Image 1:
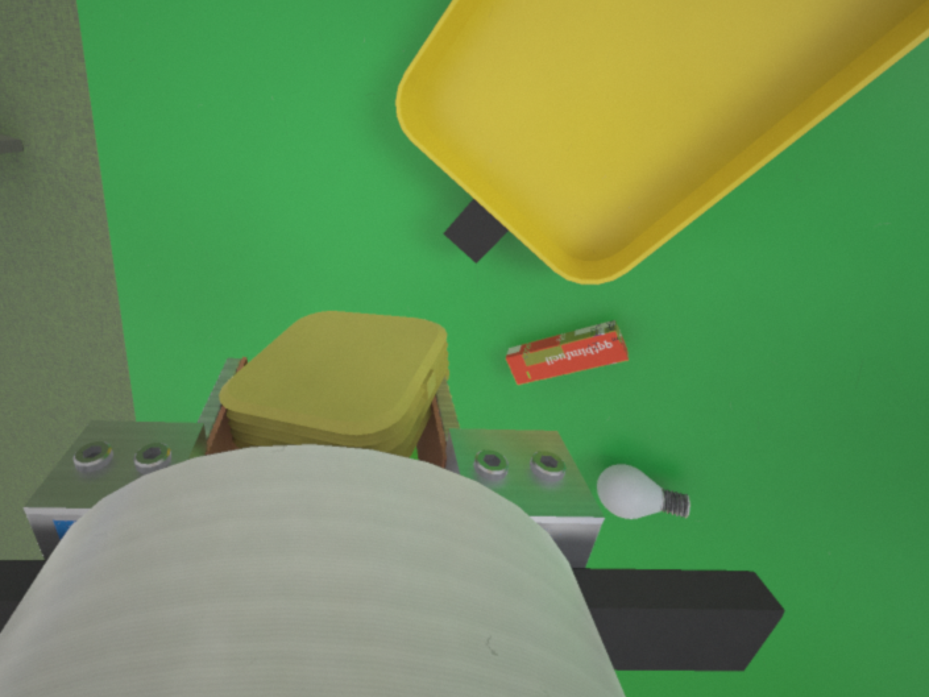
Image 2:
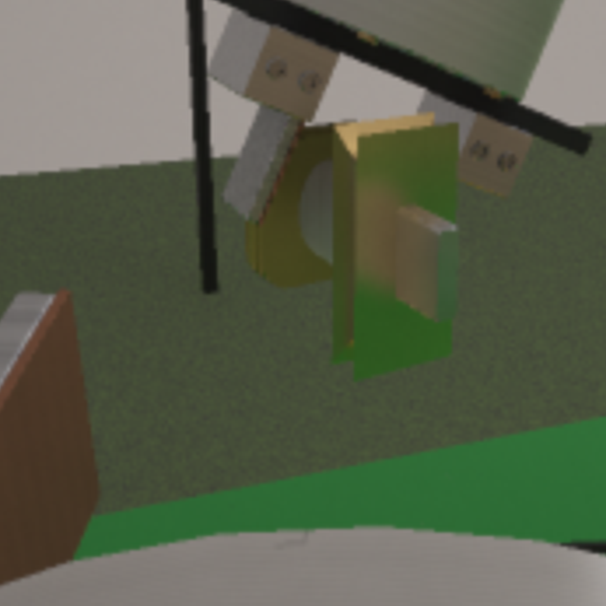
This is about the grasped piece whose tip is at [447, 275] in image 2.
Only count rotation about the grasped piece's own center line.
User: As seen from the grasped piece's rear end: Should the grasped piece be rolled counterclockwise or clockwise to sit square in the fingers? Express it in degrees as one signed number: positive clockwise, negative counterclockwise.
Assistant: -25

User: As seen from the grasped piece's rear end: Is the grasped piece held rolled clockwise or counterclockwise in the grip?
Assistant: clockwise
